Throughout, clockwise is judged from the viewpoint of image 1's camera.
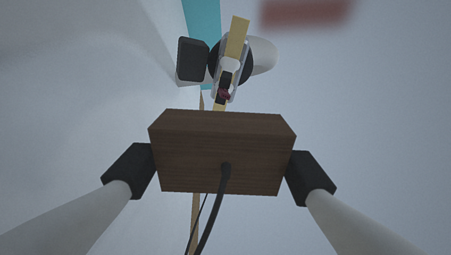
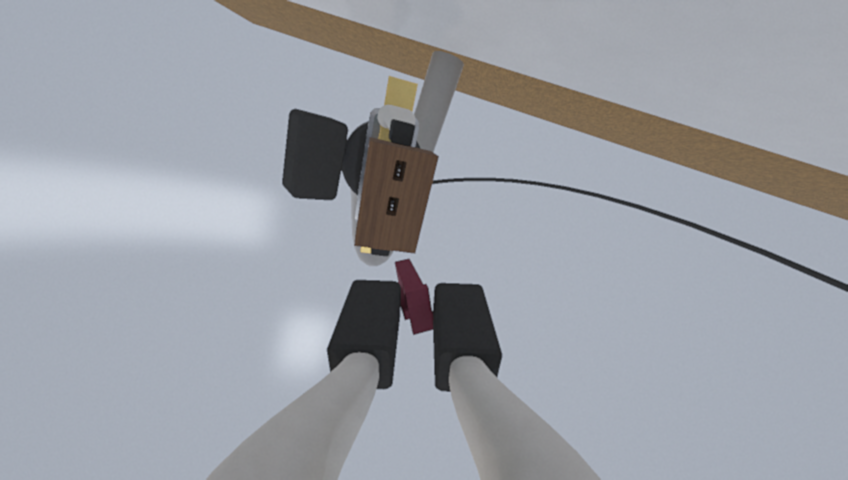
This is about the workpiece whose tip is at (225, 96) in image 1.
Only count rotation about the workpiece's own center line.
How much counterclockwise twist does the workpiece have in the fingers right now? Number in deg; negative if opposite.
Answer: -11

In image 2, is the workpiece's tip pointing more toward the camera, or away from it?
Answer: Away

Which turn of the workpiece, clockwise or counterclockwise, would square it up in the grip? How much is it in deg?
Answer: Counterclockwise, 11°
